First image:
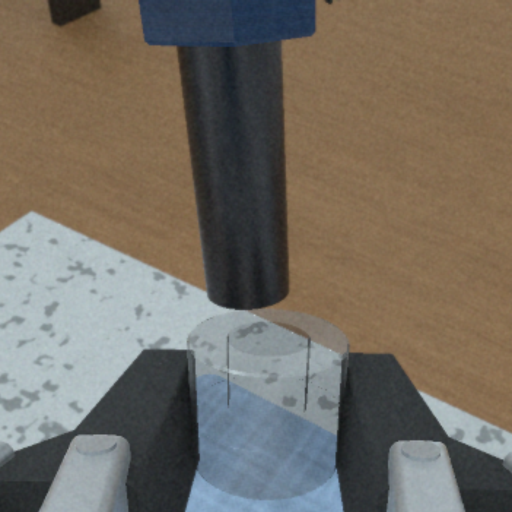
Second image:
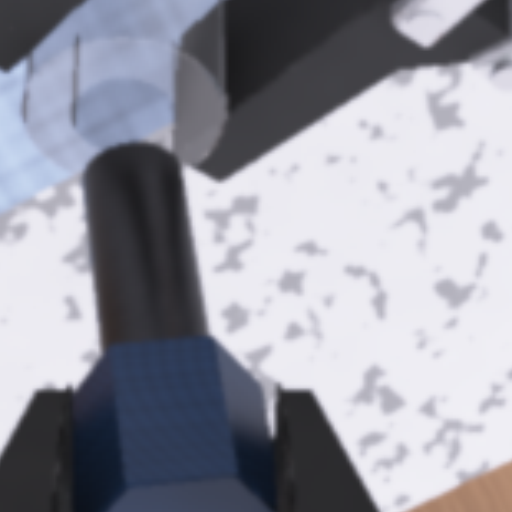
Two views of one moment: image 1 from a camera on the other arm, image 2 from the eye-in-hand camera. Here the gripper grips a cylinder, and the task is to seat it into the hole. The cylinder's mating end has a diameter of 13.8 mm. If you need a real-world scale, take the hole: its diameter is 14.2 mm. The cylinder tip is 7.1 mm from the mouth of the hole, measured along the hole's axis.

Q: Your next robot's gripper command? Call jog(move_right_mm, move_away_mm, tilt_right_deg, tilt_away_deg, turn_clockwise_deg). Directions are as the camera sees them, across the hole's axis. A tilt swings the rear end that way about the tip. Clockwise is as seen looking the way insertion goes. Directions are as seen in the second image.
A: jog(-1.3, -4.5, -7, 2, 0)
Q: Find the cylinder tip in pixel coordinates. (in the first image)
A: [248, 290]
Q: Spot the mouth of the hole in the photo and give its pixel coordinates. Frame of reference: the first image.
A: [268, 338]
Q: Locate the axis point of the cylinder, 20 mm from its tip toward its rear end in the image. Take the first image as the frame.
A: [238, 163]
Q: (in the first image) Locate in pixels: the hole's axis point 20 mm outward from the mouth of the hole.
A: [271, 215]
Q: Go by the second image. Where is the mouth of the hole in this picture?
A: [123, 116]
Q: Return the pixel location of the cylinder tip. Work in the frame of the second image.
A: [132, 179]
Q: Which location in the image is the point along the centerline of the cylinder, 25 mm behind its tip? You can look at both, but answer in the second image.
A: [152, 323]
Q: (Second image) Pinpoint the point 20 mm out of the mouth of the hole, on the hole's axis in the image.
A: [121, 231]
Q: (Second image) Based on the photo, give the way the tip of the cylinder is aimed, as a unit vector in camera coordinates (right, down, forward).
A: [-0.11, -0.79, 0.60]
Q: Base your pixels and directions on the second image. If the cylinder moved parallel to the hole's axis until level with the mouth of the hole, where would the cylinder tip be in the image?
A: [133, 140]
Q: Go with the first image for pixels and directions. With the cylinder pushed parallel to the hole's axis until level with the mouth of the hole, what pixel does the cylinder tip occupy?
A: [248, 330]
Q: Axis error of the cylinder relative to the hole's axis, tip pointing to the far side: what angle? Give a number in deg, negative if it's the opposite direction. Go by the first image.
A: 6
